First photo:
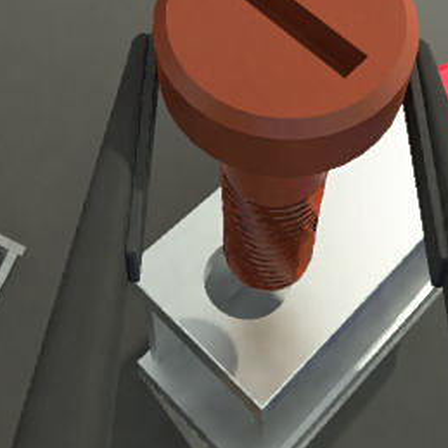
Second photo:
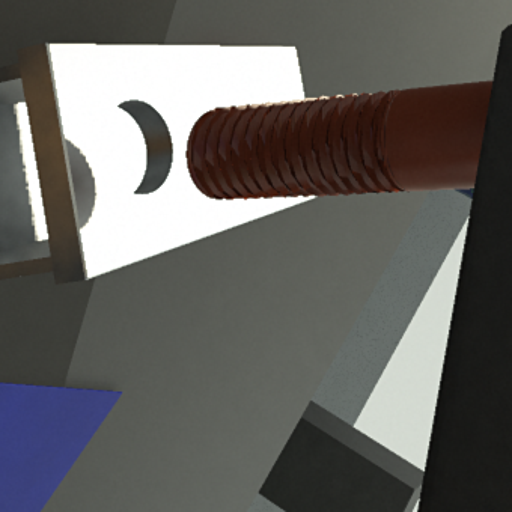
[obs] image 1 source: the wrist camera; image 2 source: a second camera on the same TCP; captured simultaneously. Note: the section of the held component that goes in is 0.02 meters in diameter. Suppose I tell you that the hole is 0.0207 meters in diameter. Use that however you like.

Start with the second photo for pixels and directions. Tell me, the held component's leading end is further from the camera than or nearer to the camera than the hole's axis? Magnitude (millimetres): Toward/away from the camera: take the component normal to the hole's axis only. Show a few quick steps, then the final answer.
The second photo: leading end at (218, 153), hole at (139, 146)
The first photo: leading end at (267, 249), hole at (247, 277)
Let g be the gap along the axis, d the offset away from the second photo's camera, and s the offset downward in the second photo
s ≈ 4.6 mm
In the second photo it looks 14.1 mm out along the axis: 0.76 g + 0.65 d - 0.01 s = 14.1
In the first photo it looks 4.3 mm across the axis (right is positive): 0.66 d + 0.75 s = 4.3
Solving: g = 17.5 mm, d = 1.3 mm
Answer: 1.3 mm further
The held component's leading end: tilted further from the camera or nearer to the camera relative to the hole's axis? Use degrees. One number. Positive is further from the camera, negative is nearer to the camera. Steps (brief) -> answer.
If it were straight, the held component would be seen about 54° from end-on
It's seen about 48° from end-on
Its back end leans 54 - 48 = 6° nearer to the camera, so its leading end points further from the camera
Answer: +6
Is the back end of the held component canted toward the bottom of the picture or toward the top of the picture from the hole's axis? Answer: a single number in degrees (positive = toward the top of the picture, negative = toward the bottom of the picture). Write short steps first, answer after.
Leading end at (218, 153)
50 mm back along its center line: (430, 138)
If it were straight, that would be at (438, 112)
The difference has a component of 22.8 px toward the bottom of the picture
At about 5.23 px/mm, that's 22.8 / 5.23 = 4.4 mm
Its back end leans asin(4.4 / 50) = 5° that way, so its leading end points toward the top of the picture
Answer: -5
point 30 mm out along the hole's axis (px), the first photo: (250, 210)
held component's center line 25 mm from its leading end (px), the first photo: (271, 202)
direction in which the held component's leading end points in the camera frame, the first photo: [-0.01, 0.60, 0.80]
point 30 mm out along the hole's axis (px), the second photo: (262, 122)
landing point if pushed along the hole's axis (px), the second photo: (147, 167)
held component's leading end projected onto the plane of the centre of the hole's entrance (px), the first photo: (264, 286)
